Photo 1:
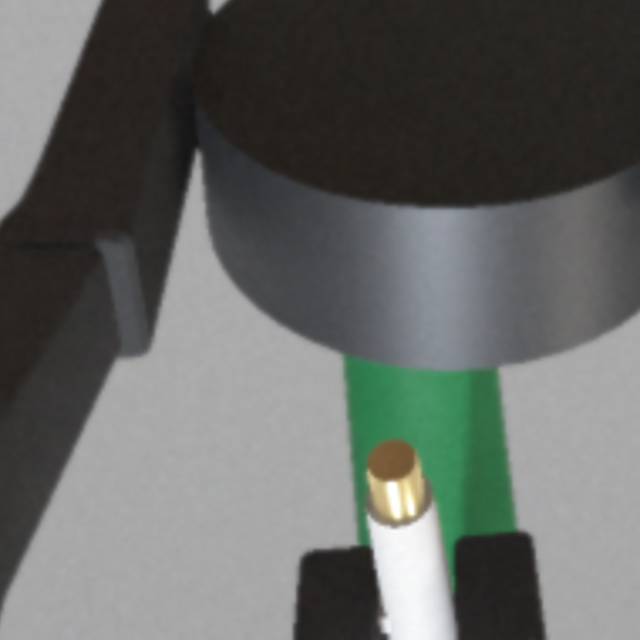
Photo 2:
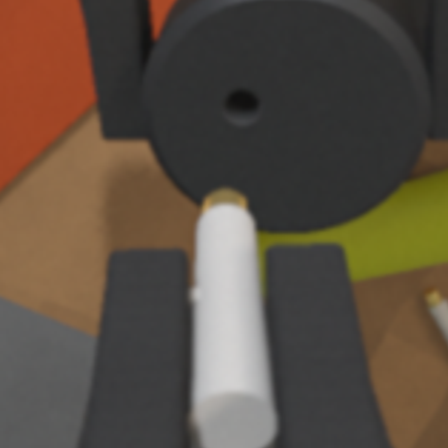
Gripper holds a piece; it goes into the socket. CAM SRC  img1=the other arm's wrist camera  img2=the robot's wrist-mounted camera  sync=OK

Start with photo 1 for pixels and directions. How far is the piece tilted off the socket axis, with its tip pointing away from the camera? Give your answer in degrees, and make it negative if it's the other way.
0

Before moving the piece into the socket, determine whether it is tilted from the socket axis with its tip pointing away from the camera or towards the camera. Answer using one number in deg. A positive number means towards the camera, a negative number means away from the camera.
0

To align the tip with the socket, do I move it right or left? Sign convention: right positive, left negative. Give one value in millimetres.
0

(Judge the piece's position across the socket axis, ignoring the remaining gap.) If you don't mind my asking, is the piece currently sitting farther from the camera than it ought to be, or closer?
closer

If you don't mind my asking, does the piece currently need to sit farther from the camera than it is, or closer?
farther

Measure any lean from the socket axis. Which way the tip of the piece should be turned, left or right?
It should be turned to the right.

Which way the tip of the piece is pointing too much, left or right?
It points too much to the left.
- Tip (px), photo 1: (391, 460)
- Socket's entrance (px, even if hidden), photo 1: (381, 218)
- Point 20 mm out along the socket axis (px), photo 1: (388, 396)
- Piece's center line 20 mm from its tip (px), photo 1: (419, 606)
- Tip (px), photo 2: (225, 206)
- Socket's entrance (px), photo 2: (241, 106)
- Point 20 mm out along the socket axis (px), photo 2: (229, 179)
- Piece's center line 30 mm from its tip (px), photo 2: (231, 380)
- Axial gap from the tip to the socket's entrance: 27 mm
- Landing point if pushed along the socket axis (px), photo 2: (242, 102)
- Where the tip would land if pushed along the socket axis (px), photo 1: (383, 223)

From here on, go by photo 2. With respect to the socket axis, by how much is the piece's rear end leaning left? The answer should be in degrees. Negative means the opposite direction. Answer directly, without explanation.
-6

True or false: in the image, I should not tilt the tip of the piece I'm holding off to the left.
True
